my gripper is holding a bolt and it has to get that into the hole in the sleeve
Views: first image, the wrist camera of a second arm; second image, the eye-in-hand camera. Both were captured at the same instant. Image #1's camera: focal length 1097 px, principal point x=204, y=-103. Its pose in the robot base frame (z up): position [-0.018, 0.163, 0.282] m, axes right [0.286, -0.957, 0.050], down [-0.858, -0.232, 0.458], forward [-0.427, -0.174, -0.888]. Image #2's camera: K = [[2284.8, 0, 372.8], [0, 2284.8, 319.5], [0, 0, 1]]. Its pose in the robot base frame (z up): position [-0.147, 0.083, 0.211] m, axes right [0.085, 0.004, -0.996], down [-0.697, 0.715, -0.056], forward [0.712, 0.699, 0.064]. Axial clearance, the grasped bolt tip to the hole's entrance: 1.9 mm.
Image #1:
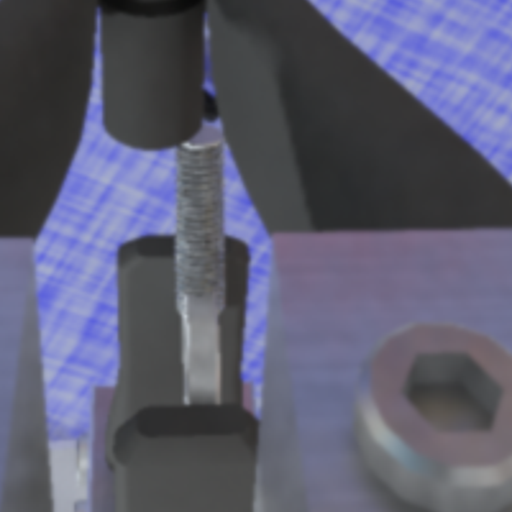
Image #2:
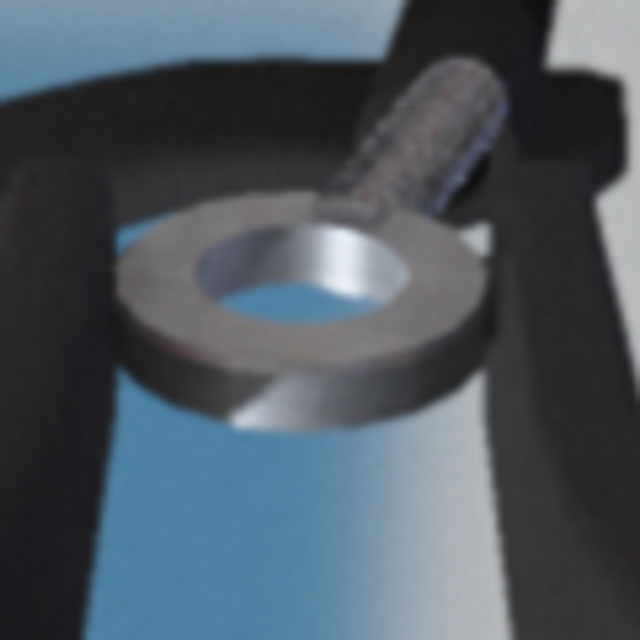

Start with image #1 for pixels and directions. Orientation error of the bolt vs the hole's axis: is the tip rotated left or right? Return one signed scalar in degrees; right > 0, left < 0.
-1

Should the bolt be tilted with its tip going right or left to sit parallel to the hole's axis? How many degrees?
right, 1 degree

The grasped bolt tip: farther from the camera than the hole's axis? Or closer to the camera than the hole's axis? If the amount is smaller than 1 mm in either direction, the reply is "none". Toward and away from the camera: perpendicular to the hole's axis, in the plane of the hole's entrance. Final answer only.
farther

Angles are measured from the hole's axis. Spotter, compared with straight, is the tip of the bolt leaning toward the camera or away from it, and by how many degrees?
Away from the camera, 11°

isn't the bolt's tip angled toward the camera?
no
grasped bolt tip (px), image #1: x=199, y=134
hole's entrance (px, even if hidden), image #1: x=153, y=123
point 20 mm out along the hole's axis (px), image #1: x=154, y=320
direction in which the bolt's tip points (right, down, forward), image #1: [0.00, -0.97, -0.23]
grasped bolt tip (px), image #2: x=463, y=100
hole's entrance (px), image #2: x=440, y=158
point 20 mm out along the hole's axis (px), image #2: x=378, y=385
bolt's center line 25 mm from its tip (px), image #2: x=243, y=373
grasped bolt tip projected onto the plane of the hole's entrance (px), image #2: x=468, y=82
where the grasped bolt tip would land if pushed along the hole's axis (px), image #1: x=200, y=113

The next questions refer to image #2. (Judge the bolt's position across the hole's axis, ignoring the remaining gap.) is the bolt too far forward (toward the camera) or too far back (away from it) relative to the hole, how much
too far forward, 3.8 mm
